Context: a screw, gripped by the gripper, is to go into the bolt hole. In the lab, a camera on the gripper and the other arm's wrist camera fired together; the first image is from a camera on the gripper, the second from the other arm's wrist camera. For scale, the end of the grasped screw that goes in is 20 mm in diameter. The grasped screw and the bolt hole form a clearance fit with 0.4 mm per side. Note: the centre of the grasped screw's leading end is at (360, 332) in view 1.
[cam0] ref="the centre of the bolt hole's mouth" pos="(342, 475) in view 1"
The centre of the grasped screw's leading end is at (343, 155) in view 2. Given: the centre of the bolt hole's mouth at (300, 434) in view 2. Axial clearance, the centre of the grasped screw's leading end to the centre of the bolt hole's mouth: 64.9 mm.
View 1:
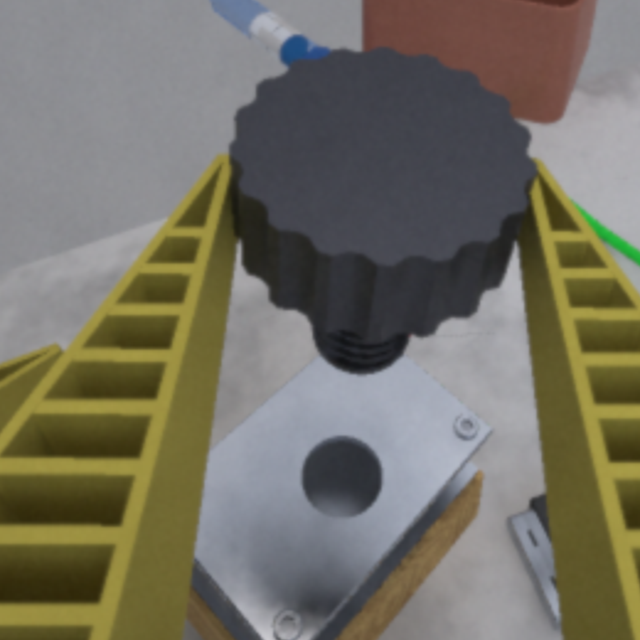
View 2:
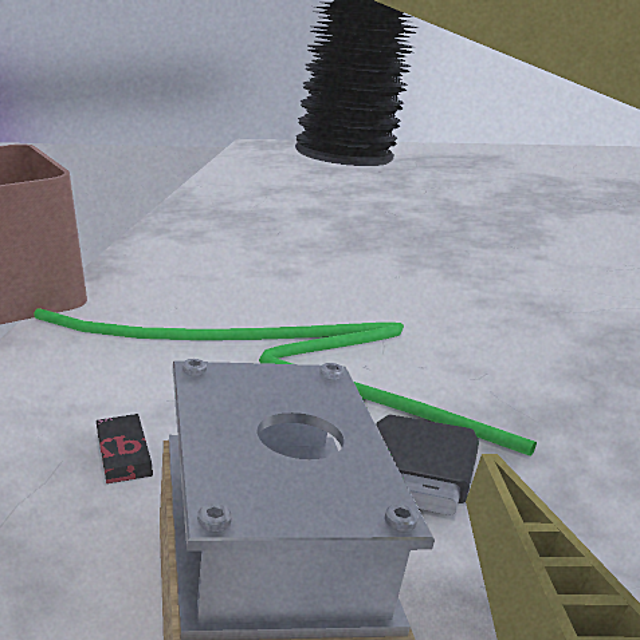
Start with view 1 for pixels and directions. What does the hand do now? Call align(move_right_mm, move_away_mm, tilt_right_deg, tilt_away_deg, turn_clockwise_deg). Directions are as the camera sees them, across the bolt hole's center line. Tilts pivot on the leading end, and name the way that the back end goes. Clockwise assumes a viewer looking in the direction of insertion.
align(0.1, 0.0, 0, 0, 0)
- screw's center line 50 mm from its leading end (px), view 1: (382, 156)
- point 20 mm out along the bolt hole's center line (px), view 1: (347, 438)
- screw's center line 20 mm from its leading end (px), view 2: (361, 42)
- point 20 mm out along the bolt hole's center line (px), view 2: (312, 360)
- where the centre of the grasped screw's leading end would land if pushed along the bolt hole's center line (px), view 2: (300, 435)
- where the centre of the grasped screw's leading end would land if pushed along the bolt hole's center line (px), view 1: (341, 475)
